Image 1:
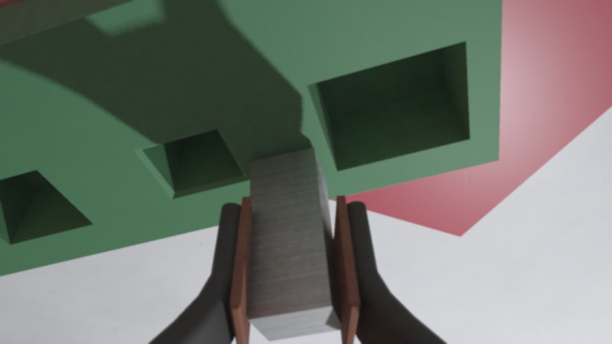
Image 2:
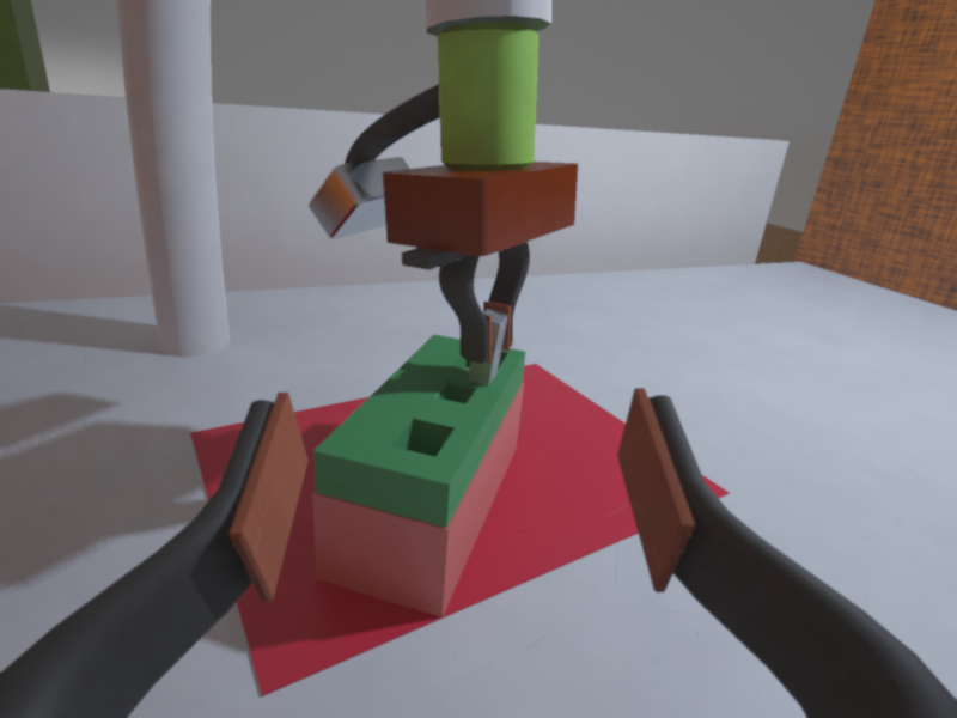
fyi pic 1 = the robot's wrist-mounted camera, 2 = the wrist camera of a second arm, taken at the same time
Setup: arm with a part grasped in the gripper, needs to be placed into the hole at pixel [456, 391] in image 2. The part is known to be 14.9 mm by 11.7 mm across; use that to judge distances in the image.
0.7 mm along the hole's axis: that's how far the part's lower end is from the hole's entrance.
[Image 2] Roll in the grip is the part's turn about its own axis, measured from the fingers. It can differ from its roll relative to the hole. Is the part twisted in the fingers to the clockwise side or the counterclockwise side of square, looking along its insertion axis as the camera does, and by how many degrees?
the counterclockwise side, 15 degrees
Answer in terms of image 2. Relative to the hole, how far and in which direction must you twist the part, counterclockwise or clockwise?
Twist it 2° counterclockwise.
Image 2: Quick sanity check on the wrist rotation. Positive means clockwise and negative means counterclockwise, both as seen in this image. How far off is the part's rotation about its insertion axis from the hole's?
2°
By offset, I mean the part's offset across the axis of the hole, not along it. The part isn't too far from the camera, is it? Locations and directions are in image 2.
Yes, it is.
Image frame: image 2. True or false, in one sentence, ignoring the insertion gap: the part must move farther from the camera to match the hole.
False, it must not move farther from the camera.
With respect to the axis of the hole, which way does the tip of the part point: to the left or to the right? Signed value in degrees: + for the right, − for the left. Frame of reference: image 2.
-5
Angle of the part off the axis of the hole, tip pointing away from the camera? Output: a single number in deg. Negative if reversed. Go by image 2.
2
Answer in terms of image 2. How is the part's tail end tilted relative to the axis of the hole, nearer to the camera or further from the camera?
nearer
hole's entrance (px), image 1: (193, 165)
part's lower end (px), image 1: (289, 170)
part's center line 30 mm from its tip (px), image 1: (296, 291)
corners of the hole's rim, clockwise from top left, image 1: (140, 152), (216, 132), (243, 178), (173, 195)
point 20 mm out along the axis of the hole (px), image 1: (181, 236)
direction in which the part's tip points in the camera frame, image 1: [-0.07, -0.77, 0.64]
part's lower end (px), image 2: (482, 377)
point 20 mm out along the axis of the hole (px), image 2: (459, 356)
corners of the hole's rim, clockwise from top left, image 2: (448, 381), (475, 387), (465, 402), (436, 396)
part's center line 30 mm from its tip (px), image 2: (491, 327)
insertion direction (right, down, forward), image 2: [-0.08, 0.91, 0.41]
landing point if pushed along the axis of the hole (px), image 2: (482, 378)
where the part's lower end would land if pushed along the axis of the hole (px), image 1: (289, 168)
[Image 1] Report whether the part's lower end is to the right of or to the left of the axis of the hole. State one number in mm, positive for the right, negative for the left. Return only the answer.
22
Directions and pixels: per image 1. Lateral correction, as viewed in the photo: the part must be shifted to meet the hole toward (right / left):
Left
